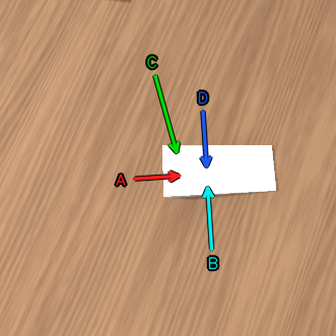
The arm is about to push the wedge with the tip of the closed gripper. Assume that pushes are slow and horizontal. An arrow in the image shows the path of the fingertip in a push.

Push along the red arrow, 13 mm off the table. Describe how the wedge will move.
It slides along with almost no turn.

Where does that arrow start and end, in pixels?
From [135, 178] to [178, 175]
